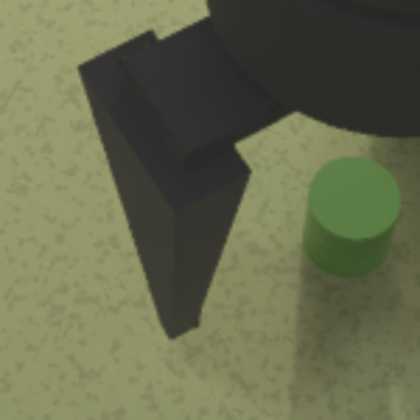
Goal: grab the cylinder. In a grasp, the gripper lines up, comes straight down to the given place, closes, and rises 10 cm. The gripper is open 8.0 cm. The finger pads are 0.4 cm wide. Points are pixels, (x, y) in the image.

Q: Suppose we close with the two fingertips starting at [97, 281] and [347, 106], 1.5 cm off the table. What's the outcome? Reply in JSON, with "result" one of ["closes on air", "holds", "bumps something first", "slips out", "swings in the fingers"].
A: {"result": "closes on air"}
